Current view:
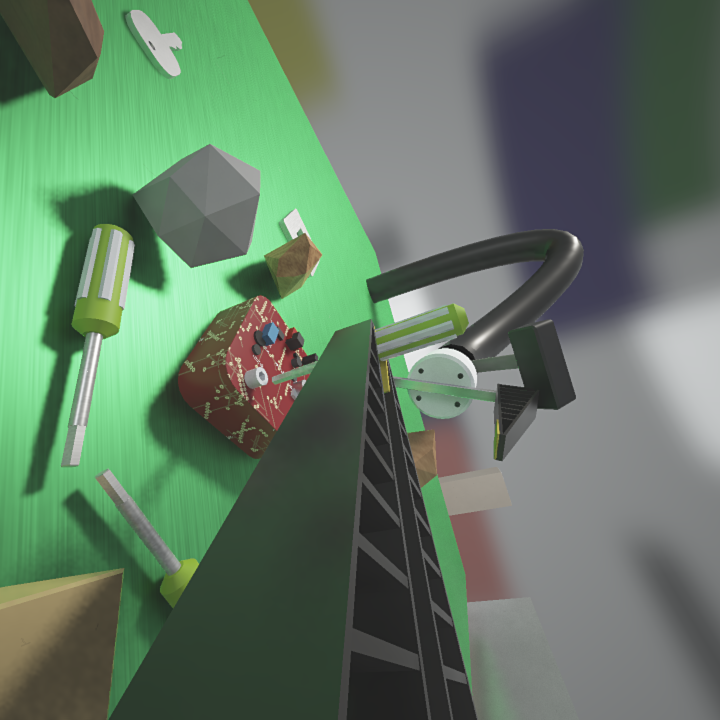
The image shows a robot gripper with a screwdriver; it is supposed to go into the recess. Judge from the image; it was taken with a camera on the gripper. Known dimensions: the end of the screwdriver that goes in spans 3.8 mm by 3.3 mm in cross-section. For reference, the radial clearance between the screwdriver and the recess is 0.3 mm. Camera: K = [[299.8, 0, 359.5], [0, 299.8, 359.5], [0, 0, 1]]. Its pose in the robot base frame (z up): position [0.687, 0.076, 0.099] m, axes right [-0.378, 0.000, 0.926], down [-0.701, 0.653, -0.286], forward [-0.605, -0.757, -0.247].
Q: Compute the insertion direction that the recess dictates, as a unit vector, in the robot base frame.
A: [0.00, 0.00, -1.00]
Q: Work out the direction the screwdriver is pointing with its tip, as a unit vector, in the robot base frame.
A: [-0.06, -0.05, -1.00]
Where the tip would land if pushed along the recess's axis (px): (268, 382)
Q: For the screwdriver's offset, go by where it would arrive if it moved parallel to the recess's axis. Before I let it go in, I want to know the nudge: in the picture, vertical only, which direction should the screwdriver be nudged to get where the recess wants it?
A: Up
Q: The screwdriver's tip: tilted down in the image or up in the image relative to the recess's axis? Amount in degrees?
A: Down, 1°
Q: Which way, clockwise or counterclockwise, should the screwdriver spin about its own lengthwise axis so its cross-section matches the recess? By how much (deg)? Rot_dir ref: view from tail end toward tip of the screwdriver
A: Unclear from this view: somewhere between 6° clockwise and 39° counterclockwise. I'd look again from closer, or from another side.
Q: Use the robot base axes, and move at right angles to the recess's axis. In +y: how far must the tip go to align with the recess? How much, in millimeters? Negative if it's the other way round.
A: 0.5
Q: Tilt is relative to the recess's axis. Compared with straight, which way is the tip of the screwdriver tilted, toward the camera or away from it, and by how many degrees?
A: Away from the camera, 4°
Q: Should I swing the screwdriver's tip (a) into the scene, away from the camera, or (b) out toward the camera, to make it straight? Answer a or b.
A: b
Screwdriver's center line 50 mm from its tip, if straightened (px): (386, 345)
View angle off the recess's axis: 58°
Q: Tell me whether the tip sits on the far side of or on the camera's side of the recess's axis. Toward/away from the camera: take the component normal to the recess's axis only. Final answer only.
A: Far side
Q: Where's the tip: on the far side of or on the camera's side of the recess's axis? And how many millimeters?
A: Far side, 3.1 mm
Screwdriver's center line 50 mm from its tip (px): (383, 343)
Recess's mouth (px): (262, 376)
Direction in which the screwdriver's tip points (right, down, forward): [-0.90, 0.29, 0.32]
